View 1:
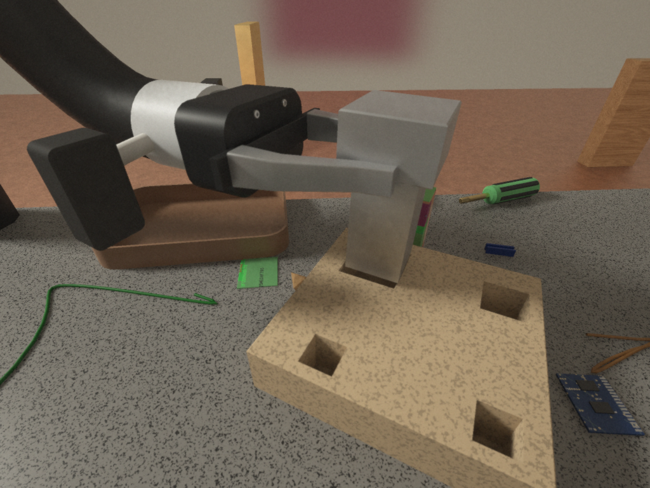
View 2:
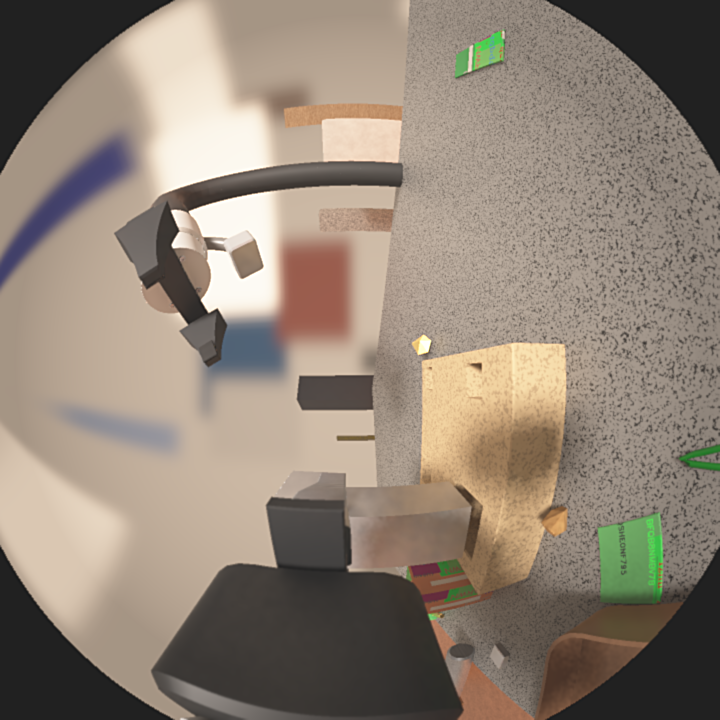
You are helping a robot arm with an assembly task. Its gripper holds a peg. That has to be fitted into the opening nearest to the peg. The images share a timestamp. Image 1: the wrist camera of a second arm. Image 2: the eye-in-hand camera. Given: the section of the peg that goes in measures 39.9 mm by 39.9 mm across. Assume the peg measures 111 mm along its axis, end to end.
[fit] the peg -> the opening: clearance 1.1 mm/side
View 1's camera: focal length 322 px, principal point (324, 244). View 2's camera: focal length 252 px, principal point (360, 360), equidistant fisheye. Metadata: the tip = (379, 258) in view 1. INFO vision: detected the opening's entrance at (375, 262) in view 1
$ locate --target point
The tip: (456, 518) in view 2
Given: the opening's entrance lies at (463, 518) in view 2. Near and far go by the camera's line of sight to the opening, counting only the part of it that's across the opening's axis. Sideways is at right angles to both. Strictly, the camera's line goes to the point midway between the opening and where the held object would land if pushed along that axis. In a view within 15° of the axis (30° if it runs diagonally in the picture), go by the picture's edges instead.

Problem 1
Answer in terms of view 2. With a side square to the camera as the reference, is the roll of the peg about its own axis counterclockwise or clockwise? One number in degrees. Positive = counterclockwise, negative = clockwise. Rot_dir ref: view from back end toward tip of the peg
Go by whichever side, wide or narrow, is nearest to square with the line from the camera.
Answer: -34
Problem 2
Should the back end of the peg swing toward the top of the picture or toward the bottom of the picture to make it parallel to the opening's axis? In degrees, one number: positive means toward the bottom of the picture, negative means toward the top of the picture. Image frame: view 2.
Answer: 1
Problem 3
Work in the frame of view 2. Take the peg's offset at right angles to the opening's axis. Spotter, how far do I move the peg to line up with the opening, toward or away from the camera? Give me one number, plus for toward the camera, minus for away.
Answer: +1.8 mm
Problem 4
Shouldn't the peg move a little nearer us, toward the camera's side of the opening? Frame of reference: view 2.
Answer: Yes
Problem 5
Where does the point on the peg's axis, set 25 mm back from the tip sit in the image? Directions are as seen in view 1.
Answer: (383, 231)
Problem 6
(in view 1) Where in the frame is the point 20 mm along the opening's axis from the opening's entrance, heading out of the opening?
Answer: (378, 241)
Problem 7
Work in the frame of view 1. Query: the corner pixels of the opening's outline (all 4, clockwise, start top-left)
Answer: (360, 241), (409, 255), (394, 287), (340, 270)
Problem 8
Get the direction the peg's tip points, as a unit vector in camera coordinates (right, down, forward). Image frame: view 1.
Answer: [-0.03, 0.80, 0.60]
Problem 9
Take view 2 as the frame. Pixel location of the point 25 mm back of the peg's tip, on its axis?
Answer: (419, 523)
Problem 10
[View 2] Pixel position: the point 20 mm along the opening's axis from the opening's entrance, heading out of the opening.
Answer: (435, 523)
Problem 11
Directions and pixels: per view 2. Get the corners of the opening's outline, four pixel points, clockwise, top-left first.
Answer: (455, 479), (482, 506), (470, 560), (449, 527)
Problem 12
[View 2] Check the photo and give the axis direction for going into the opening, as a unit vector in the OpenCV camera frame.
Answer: [1.00, -0.01, 0.03]
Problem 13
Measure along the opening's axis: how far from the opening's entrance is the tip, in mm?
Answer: 4.5 mm
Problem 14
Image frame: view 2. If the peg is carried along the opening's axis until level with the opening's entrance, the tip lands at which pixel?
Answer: (462, 517)
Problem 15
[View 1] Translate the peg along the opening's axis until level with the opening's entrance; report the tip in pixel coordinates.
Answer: (378, 263)
